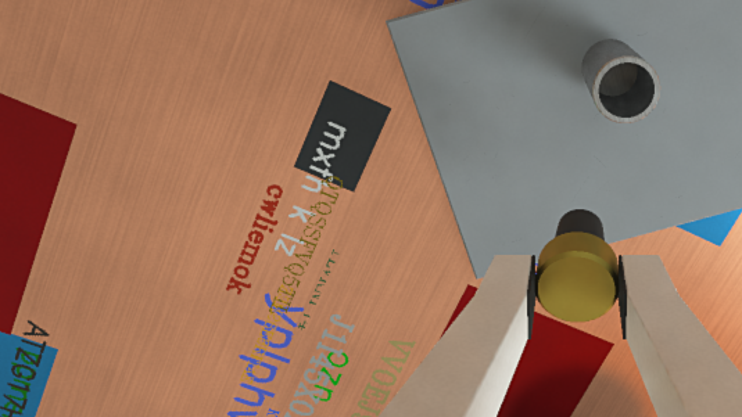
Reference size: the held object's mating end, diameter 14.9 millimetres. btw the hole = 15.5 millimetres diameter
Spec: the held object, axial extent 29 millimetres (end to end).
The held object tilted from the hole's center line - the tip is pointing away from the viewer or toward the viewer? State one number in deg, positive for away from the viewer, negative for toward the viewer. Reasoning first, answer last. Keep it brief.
Tip at (580, 229)
20 mm back along its center line: (577, 268)
If it were straight, that would be at (586, 262)
The difference has a component of 3.1 px away from the viewer
At about 3.5 px/mm, that's 3.1 / 3.5 = 0.9 mm
Its tail end leans asin(0.9 / 20) = 3° that way, so its tip points toward the viewer
So: -3
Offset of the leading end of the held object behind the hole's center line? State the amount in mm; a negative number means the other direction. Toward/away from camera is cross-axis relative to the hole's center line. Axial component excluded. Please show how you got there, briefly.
Tip at (580, 229), hole at (626, 90)
Gap along the axis ≈ 2.7 mm
Pushed straight in, it lands at (579, 225)
Its miss has a component of 111.0 px away from the viewer
Scale that way ≈ 3.33 px/mm
Offset = 111.0 / 3.33 = 33.3 mm
So: 33.3
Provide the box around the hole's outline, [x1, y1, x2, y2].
[598, 62, 654, 117]
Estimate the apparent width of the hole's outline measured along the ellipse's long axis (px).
57
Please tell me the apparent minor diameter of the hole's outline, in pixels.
54
